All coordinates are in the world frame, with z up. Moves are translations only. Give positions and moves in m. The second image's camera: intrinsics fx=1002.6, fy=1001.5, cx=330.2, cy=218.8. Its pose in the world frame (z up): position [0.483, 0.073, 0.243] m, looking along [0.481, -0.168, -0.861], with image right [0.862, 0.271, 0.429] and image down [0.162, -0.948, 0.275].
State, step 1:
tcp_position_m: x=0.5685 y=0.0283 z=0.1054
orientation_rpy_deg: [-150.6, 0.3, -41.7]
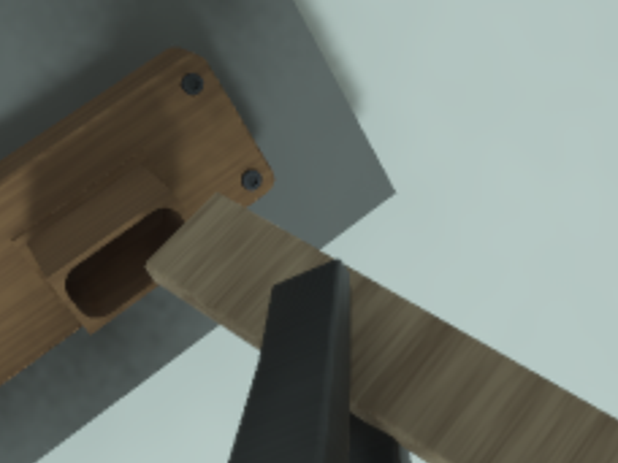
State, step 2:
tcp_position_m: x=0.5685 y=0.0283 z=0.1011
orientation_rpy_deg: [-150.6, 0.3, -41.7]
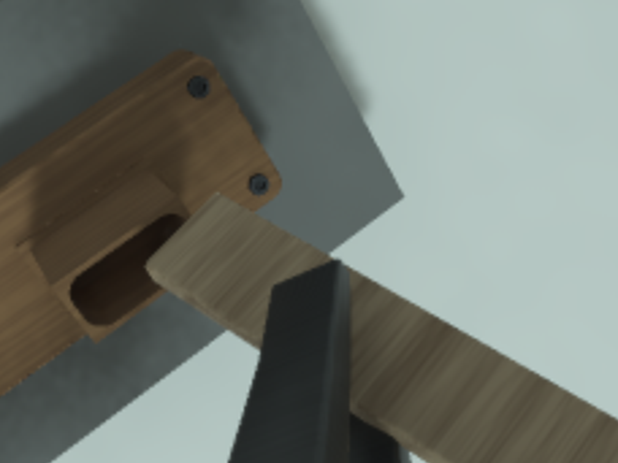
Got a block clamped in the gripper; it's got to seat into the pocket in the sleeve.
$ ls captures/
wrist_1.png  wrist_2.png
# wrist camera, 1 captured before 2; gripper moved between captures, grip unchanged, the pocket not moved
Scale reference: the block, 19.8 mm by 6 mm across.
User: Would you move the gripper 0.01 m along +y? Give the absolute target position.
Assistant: x=0.5685 y=0.0383 z=0.1011
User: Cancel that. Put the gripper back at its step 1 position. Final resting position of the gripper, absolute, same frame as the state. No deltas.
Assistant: x=0.5685 y=0.0283 z=0.1054
